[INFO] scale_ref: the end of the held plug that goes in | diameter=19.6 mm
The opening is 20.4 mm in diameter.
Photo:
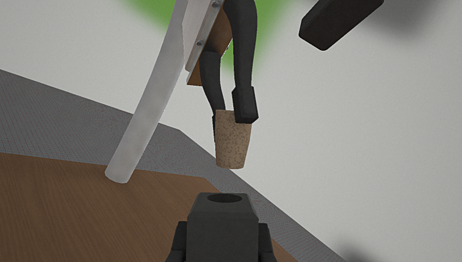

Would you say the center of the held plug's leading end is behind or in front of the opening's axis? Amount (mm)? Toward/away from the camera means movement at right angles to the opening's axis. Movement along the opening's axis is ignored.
Hard to tell from this view: somewhere between 9.0 mm in front and 1.0 mm behind. A closer look or another angle would help.

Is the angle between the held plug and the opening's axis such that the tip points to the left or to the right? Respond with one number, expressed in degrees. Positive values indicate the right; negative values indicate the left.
-4

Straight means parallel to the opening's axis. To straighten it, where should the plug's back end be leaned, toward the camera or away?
It should be leaned away from the camera.

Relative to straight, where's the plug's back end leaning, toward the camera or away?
It's leaning toward the camera.
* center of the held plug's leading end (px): (229, 165)
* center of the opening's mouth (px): (224, 197)
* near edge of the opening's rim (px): (224, 202)
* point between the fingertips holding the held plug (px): (234, 132)
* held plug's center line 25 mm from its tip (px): (233, 120)
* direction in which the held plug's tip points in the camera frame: [-0.09, 0.99, 0.11]
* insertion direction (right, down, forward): [-0.02, 1.00, -0.03]
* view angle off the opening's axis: 76°
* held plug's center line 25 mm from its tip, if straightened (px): (230, 120)
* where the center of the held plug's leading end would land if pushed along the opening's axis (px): (229, 199)
